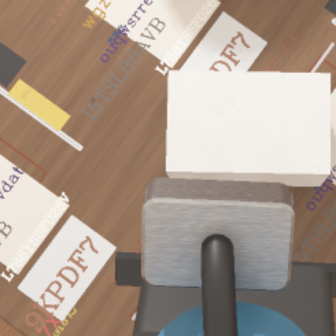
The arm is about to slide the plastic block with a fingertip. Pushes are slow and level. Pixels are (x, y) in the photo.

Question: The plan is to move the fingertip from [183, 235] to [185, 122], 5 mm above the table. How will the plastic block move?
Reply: It slides, and turns clockwise by about 35° (seen from above).
